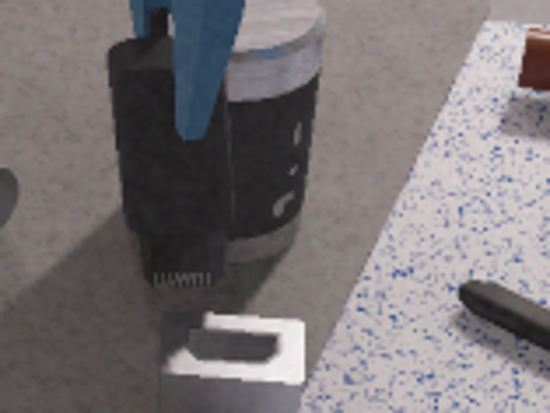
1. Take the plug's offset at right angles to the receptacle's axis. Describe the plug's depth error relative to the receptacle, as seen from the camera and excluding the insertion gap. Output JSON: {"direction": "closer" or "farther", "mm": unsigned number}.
{"direction": "farther", "mm": 17.1}
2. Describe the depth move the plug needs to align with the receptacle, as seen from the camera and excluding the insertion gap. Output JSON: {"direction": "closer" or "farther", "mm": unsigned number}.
{"direction": "closer", "mm": 17.1}
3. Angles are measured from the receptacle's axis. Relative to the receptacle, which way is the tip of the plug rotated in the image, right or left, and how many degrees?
Right, 8 degrees
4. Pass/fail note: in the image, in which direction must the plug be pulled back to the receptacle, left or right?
Right
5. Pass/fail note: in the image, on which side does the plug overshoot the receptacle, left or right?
Left
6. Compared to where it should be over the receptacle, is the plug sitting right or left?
left
